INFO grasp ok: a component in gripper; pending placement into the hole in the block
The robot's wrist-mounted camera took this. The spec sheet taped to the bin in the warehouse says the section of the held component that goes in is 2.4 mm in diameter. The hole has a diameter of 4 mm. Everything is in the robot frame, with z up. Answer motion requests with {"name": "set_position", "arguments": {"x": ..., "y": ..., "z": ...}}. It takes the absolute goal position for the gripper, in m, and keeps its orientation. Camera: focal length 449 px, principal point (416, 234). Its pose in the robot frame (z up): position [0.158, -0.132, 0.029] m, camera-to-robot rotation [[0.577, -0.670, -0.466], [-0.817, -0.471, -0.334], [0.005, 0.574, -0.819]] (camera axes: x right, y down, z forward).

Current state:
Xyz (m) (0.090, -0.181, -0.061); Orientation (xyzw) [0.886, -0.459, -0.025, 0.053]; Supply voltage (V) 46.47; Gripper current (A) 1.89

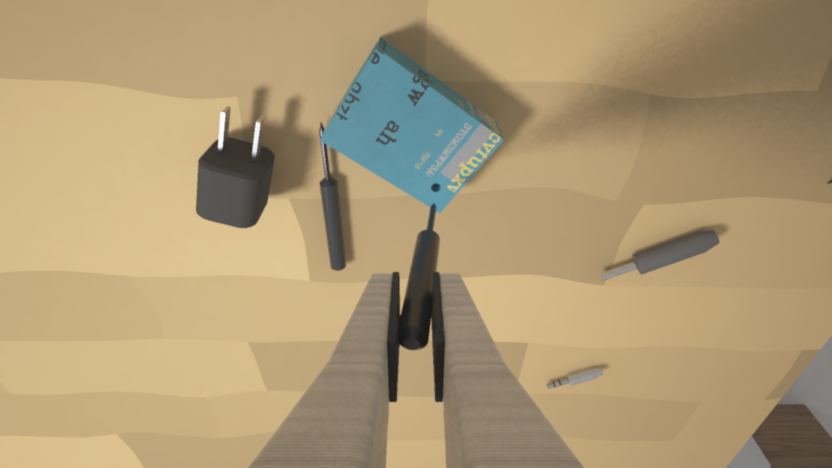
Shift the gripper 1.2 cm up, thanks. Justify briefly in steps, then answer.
Now at (0.090, -0.181, -0.061)
Move by (0.000, 0.000, 0.012)
x: 0.090 + 0.000 = 0.090
y: -0.181 + 0.000 = -0.181
z: -0.061 + 0.012 = -0.049
So: {"name": "set_position", "arguments": {"x": 0.090, "y": -0.181, "z": -0.049}}

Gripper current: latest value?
1.89 A

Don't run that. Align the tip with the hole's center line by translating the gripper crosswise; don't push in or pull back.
{"name": "set_position", "arguments": {"x": 0.091, "y": -0.182, "z": -0.061}}
